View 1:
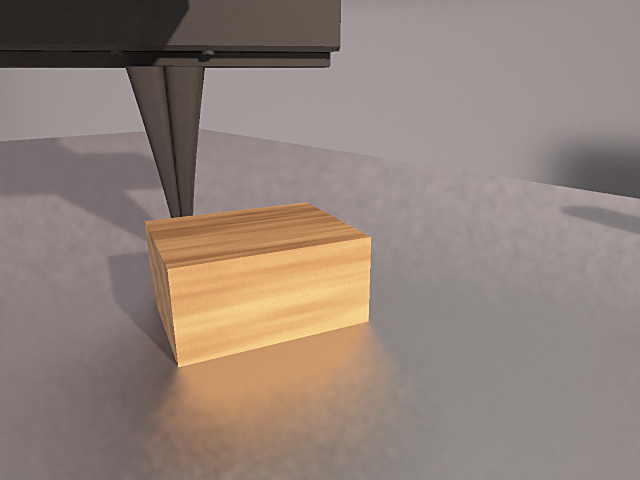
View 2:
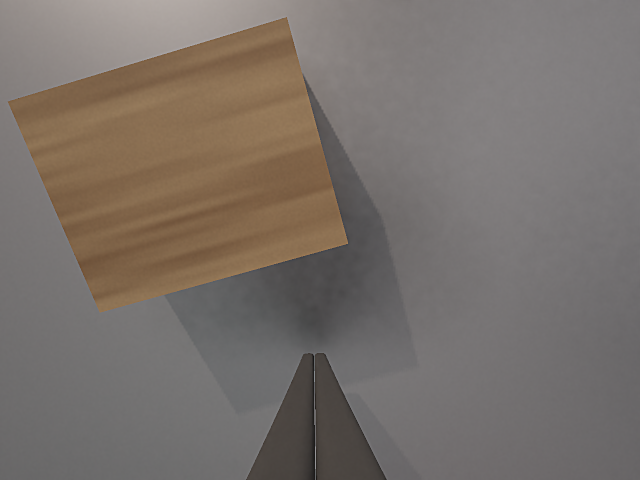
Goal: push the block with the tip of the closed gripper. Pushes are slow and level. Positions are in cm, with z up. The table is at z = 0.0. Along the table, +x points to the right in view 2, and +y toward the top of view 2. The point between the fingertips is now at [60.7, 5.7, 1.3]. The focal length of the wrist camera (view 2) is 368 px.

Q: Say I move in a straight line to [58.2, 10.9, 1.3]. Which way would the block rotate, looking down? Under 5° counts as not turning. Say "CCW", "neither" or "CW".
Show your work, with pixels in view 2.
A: The push goes from [314, 370] to [225, 207].
In view 2, it goes mostly up.
The center of mass is at [205, 173].
The push's line passes through the center of mass.
Pushing up, through the center of mass, slides it with almost no turn.
Answer: neither

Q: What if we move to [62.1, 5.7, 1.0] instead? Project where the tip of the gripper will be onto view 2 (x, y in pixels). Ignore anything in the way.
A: [355, 366]

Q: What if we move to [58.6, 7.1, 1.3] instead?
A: [243, 330]
